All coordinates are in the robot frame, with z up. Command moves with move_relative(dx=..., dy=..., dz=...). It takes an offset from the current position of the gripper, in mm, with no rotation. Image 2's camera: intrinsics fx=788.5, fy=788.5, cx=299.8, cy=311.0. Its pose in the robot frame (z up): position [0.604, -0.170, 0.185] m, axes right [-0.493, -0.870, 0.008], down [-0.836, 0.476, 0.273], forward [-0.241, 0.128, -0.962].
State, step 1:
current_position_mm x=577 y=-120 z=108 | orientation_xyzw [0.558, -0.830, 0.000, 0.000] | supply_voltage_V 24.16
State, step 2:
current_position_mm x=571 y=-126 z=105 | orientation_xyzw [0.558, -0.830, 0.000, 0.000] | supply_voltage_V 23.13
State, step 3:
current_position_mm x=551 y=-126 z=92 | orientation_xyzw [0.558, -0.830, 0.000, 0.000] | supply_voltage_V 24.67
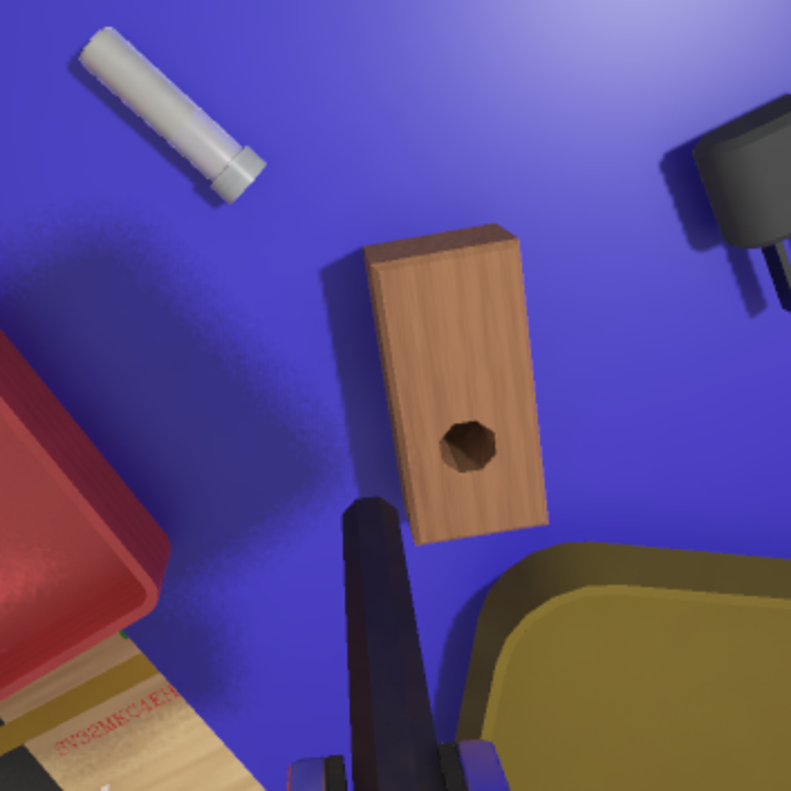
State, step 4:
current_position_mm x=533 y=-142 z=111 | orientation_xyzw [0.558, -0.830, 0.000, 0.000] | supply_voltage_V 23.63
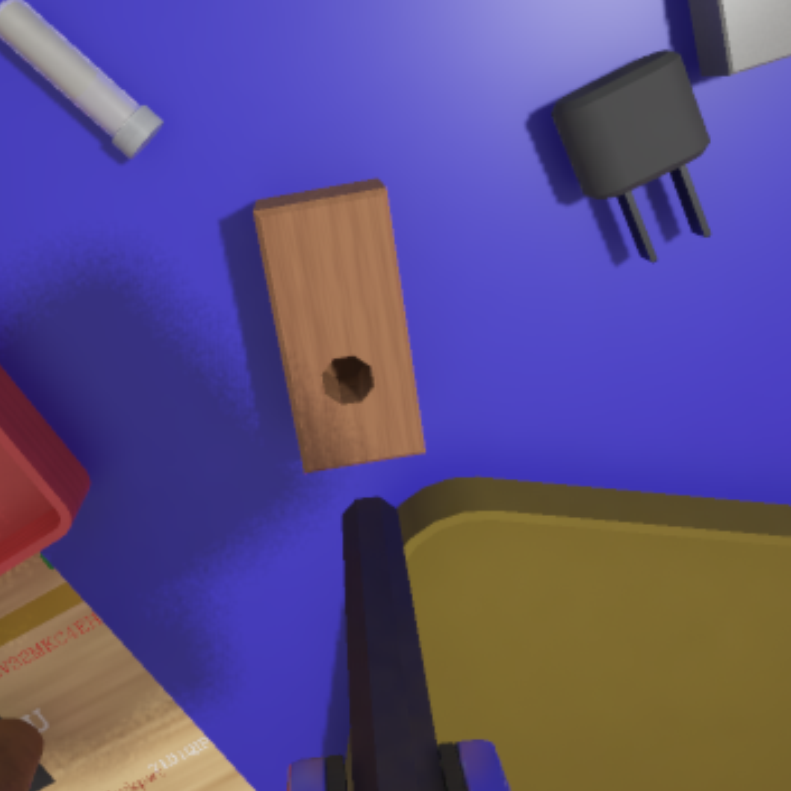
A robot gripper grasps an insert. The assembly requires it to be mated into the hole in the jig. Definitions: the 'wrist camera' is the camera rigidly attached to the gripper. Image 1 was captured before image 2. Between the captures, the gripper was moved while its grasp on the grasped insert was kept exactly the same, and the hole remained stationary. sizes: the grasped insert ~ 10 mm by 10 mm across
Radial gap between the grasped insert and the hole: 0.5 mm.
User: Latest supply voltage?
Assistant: 23.63 V

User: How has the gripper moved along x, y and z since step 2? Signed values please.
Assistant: x=-38 y=-16 z=6
